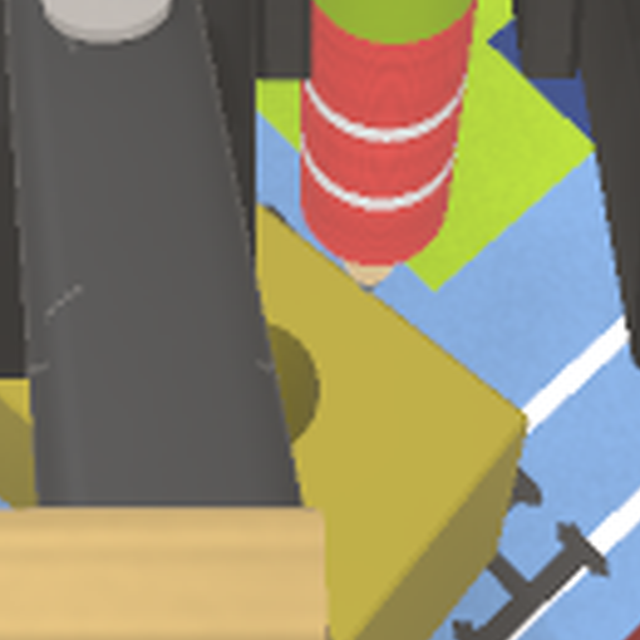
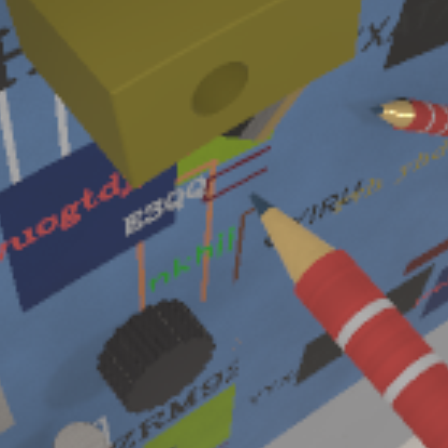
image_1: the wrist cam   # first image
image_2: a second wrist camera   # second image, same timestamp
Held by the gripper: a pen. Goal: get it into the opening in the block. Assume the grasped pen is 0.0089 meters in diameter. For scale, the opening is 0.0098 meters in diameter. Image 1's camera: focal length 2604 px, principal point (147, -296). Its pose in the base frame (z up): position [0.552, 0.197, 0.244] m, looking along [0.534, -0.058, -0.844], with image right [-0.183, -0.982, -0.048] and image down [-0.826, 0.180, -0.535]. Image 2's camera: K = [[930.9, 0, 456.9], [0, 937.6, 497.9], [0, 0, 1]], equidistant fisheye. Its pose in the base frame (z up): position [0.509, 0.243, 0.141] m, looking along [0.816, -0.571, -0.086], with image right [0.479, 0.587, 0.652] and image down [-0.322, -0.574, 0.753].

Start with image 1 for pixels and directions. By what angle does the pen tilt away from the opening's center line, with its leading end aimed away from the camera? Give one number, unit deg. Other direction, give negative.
0
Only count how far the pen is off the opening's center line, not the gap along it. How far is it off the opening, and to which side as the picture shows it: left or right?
7.8 mm to the right
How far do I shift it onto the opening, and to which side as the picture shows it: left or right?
7.8 mm to the left
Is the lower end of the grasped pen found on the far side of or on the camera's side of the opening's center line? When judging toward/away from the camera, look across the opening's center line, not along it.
Far side
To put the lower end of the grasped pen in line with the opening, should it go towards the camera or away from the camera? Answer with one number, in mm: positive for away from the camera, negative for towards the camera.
-2.6
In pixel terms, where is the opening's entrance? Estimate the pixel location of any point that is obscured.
(248, 388)
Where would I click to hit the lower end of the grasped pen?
(366, 285)
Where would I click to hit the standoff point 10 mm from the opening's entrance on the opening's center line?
(246, 340)
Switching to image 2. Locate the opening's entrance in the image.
(220, 88)
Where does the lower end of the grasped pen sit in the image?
(252, 195)
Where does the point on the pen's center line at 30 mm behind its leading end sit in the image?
(389, 351)
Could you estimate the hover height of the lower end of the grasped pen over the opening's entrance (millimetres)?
13.8 mm
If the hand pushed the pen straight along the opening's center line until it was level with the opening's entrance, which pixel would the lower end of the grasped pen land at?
(197, 133)
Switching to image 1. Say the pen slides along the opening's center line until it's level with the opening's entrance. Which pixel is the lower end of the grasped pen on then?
(362, 354)
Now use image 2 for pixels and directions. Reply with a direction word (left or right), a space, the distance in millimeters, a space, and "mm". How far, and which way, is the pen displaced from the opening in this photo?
left 6.6 mm
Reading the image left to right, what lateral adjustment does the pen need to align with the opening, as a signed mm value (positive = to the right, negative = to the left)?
+6.6 mm
